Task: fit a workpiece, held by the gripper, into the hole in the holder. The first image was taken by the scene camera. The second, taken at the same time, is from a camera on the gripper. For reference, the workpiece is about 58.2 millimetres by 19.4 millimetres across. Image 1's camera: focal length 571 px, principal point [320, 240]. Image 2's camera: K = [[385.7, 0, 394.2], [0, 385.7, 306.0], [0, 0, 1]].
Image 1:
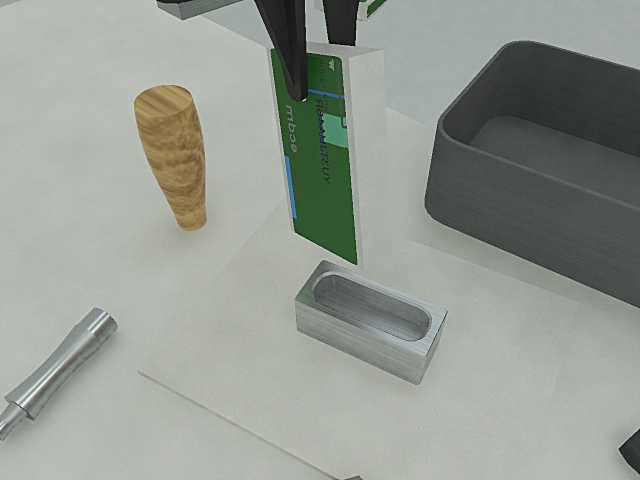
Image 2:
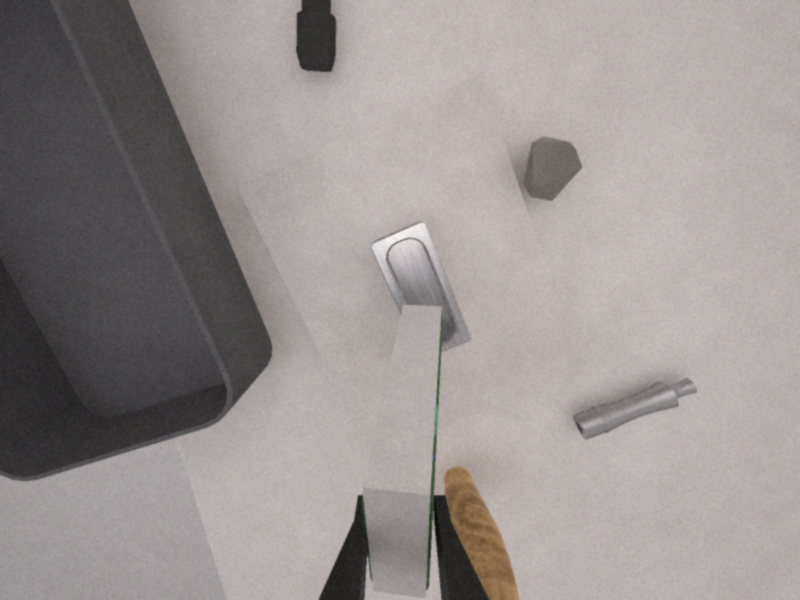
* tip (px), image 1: [338, 241]
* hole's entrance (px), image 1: [370, 304]
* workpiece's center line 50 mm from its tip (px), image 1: [328, 143]
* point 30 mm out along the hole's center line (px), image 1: [373, 264]
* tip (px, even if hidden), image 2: [421, 356]
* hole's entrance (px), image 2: [422, 293]
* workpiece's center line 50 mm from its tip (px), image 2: [411, 438]
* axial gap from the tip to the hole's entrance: 21.0 mm
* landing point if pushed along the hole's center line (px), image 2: [418, 342]
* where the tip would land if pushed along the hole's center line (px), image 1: [337, 269]
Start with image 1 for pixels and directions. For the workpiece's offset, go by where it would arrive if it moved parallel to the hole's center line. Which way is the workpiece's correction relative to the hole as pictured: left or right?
Right
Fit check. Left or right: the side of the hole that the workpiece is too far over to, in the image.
Left
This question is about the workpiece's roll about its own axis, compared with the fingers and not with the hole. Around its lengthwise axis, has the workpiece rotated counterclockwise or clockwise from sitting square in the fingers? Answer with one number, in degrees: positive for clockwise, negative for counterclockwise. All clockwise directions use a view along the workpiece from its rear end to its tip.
-1
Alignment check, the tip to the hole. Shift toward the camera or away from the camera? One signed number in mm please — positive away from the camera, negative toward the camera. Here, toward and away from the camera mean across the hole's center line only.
-20.9
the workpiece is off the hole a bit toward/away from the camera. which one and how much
away, 20.9 mm
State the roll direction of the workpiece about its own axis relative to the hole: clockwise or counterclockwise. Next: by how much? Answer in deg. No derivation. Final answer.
clockwise, 23°
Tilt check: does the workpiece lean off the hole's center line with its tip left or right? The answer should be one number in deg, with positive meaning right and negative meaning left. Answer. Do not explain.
7
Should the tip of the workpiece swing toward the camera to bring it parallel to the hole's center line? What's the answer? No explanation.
no
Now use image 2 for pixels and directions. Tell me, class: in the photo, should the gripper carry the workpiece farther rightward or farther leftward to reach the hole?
It should carry it farther rightward.
